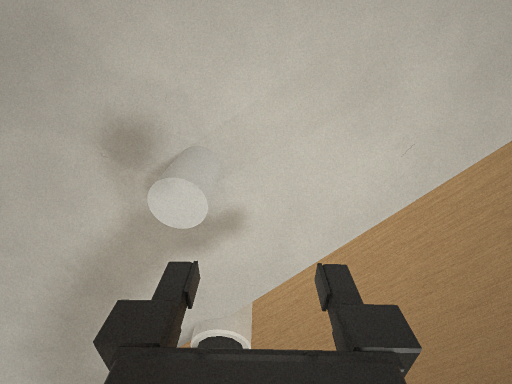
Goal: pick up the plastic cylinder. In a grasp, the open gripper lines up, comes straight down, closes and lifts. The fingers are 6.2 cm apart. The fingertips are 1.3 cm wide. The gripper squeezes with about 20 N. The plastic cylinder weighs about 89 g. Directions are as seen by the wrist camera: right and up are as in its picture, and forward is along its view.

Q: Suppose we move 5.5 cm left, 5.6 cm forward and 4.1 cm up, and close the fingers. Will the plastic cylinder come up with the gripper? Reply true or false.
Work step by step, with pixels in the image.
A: Open fingertips: [146, 192] and [226, 194]
Their height above the table: 5.2 cm
Way in: clear.
The fingers overlap it by 1.6 cm from their tips.
Width at the pads: 4.2 cm
Once gripped, the pads press on it head-on.
Weight: about 89 g
Center of mass: [190, 183], 0.0 cm horizontally from the middle of where it's gripped
The pads can hold that.
Answer: true

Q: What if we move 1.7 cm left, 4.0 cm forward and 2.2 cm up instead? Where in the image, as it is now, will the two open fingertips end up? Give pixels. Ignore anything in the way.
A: [188, 219] and [276, 220]

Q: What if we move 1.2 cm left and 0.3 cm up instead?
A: [177, 263] and [293, 265]

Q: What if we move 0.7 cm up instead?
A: [199, 256] and [315, 258]

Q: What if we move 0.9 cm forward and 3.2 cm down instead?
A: [203, 320] and [311, 322]
